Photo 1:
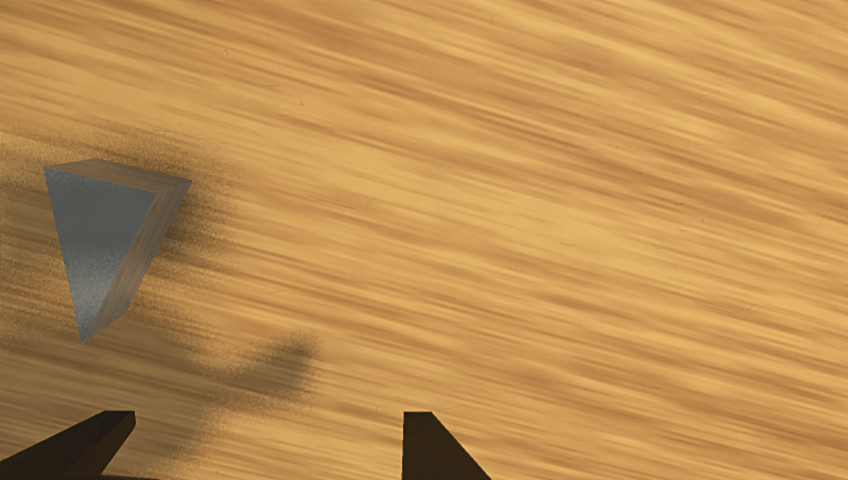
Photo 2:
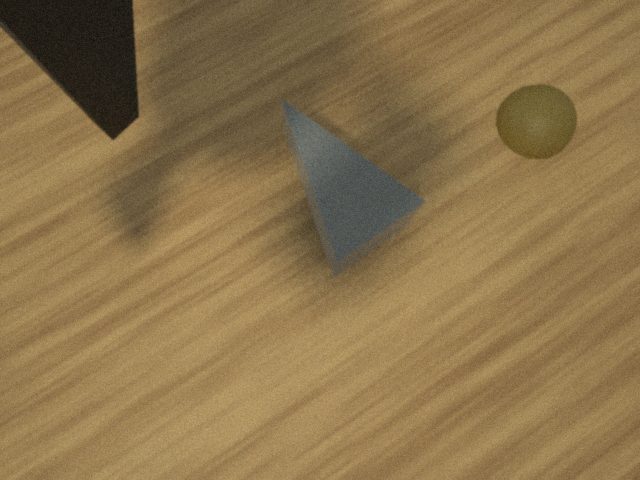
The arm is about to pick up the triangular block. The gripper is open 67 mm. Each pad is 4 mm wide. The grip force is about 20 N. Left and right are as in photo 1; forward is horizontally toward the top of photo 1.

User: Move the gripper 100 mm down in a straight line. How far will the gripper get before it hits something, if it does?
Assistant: All the way
